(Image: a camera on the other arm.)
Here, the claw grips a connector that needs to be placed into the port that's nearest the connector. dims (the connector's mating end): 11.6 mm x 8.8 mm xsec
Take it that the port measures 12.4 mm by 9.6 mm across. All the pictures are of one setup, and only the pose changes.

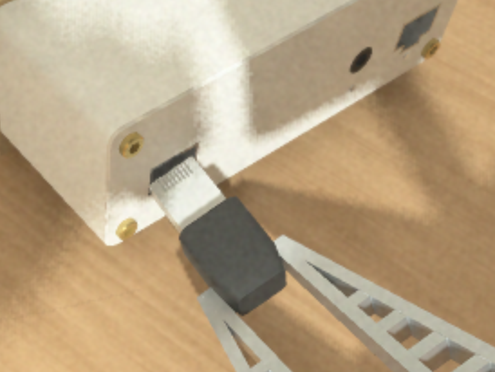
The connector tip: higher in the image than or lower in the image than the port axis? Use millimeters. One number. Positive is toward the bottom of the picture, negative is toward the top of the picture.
+1.5

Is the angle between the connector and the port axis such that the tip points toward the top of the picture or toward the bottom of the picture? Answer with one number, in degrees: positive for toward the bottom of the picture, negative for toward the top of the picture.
-6

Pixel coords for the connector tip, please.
x=172, y=177

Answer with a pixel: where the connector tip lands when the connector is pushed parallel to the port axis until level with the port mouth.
x=168, y=173

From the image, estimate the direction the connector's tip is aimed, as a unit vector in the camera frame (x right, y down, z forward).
[-0.52, -0.78, 0.35]

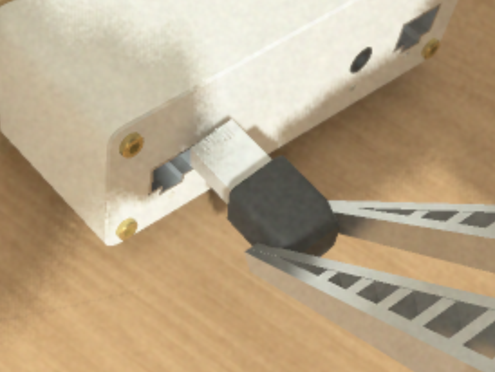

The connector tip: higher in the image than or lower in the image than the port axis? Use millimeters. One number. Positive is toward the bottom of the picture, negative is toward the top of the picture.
-9.9

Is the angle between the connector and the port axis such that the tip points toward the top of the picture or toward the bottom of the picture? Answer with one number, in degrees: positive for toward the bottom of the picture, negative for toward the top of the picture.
-2

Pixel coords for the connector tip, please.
x=210, y=141

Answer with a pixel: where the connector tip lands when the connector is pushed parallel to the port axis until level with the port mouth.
x=203, y=135

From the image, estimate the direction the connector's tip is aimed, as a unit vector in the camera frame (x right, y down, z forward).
[-0.60, -0.74, 0.31]

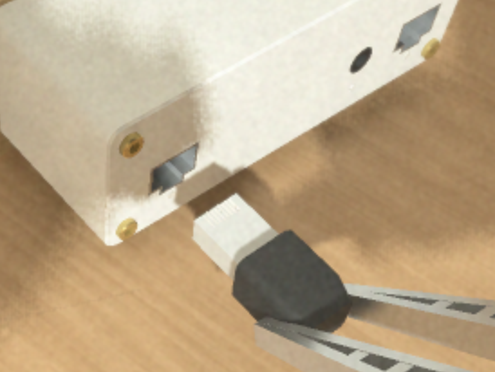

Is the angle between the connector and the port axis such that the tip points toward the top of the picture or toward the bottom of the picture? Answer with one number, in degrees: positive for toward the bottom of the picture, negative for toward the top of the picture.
0

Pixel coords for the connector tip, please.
x=213, y=215

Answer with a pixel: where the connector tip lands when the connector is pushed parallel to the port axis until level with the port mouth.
x=163, y=166

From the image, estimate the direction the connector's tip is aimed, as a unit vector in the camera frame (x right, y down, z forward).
[-0.60, -0.71, 0.37]

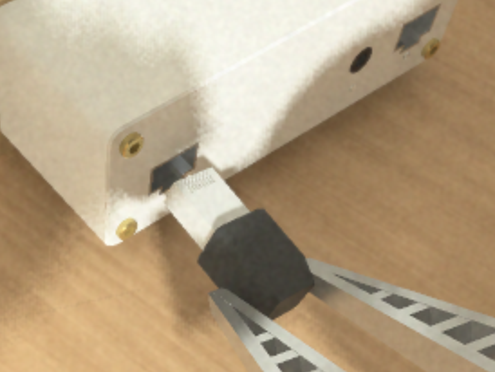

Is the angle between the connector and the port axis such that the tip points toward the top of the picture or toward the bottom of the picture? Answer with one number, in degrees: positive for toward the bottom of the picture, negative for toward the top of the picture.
-5

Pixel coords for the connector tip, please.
x=186, y=184

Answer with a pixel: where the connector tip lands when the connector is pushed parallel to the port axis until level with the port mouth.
x=167, y=165

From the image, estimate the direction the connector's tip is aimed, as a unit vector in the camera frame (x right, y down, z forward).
[-0.58, -0.77, 0.24]

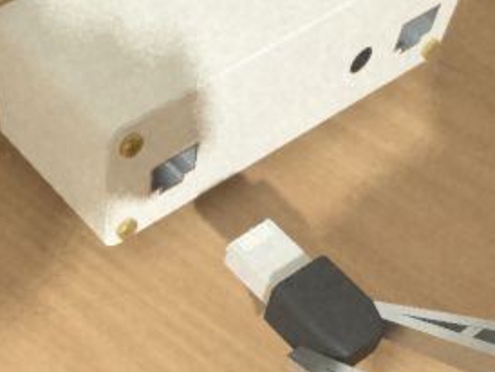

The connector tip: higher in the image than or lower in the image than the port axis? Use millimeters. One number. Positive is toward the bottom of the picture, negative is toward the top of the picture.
0.0

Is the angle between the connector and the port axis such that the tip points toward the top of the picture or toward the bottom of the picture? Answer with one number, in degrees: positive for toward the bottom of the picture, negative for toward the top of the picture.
0

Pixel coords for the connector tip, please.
x=245, y=240

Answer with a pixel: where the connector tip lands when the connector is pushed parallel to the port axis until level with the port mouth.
x=173, y=169

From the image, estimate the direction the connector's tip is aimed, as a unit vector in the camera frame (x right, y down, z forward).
[-0.60, -0.71, 0.37]

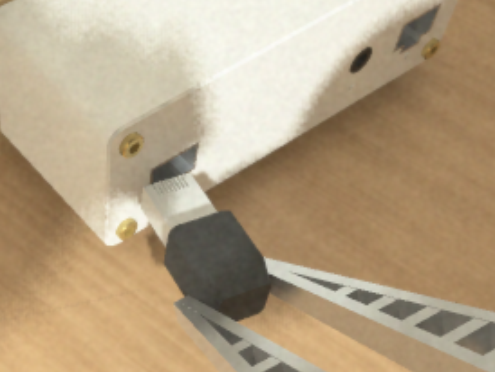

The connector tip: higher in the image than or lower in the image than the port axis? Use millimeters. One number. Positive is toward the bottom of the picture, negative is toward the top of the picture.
+4.6

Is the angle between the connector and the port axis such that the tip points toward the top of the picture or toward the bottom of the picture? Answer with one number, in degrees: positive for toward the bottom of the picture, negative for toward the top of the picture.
-9

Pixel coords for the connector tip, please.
x=164, y=189

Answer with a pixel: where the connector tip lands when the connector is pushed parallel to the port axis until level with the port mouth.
x=154, y=179

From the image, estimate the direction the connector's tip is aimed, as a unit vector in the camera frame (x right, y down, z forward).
[-0.43, -0.78, 0.47]

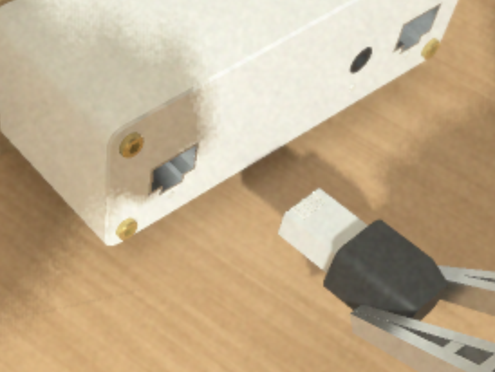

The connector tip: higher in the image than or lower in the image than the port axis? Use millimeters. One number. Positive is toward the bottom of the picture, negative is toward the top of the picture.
-12.2

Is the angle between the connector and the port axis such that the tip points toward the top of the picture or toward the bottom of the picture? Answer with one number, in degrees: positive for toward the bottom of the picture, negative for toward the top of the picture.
+5

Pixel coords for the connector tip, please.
x=297, y=210

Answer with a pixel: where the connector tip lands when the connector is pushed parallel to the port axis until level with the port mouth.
x=222, y=140

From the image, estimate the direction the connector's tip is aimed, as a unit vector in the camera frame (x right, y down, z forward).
[-0.68, -0.65, 0.34]

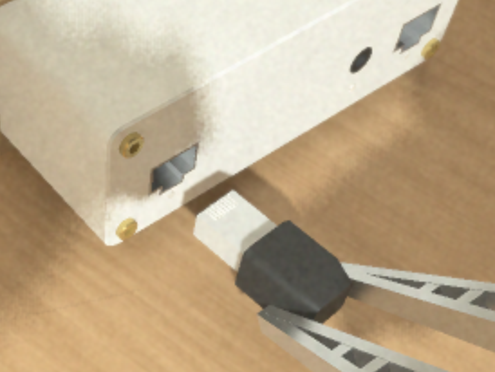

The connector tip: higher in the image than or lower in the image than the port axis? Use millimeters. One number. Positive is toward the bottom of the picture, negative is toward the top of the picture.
+0.7

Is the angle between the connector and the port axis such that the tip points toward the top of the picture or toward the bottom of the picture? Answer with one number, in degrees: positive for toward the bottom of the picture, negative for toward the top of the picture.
+5

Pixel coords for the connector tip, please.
x=212, y=211

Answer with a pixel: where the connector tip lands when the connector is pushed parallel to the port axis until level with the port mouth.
x=179, y=179

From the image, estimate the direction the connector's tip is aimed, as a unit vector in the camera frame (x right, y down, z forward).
[-0.67, -0.65, 0.34]
